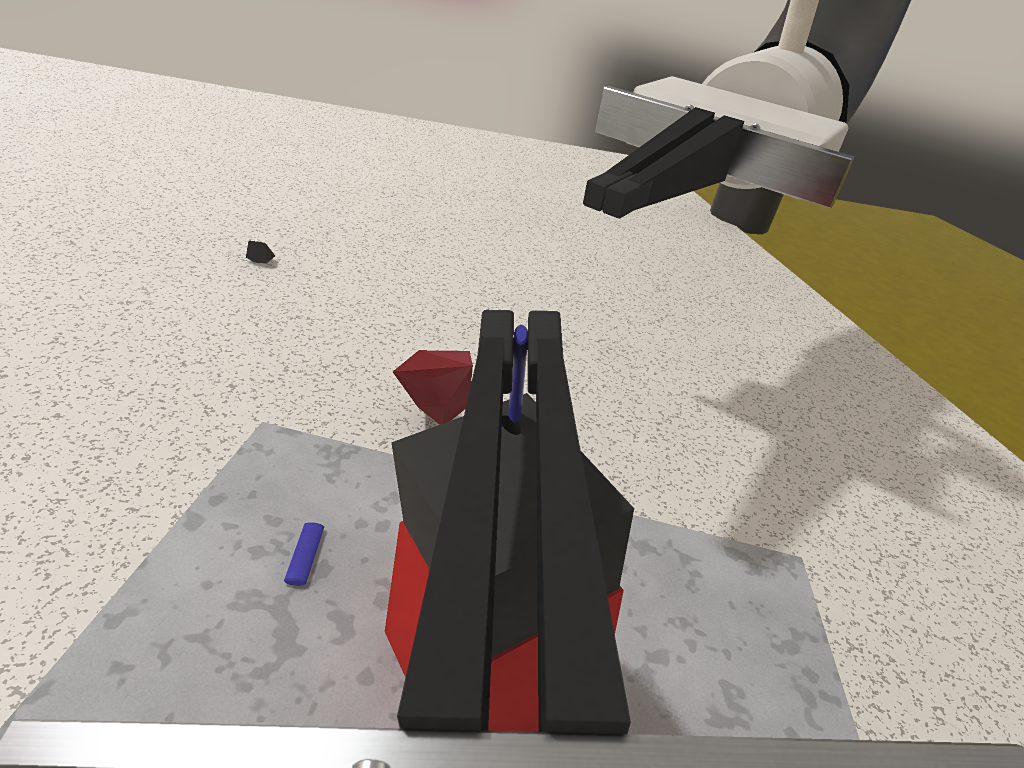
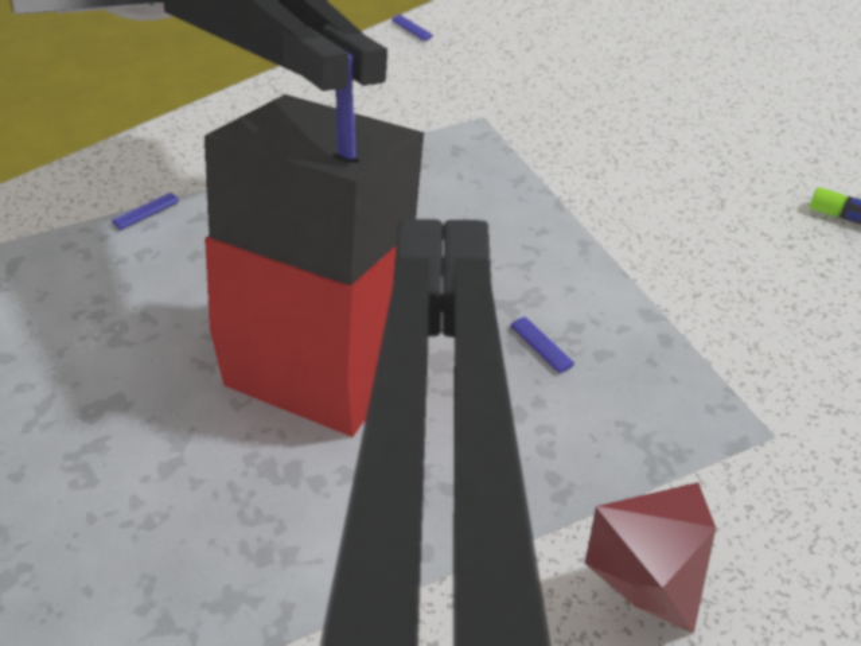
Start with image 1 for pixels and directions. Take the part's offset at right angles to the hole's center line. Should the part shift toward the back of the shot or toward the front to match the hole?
Toward the front
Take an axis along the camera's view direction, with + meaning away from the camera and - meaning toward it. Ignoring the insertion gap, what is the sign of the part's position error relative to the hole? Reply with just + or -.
+
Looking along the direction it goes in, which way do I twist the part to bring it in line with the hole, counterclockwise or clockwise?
Twist it 31° counterclockwise.
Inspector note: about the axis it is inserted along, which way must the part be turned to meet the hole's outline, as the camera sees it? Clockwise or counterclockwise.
counterclockwise
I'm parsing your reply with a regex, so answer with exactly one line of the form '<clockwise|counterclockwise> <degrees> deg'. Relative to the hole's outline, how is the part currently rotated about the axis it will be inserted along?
clockwise 31 deg
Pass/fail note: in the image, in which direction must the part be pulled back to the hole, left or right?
Left
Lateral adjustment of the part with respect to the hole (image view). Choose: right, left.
Left
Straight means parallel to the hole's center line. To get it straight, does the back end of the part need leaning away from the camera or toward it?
Away from the camera
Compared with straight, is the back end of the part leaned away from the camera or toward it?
Toward the camera
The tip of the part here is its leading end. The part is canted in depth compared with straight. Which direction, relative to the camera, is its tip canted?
Away from the camera
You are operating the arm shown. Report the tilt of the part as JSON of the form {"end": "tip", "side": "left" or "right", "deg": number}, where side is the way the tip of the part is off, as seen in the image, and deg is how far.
{"end": "tip", "side": "left", "deg": 3}
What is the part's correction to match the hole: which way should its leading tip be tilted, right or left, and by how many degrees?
Right, 3 degrees
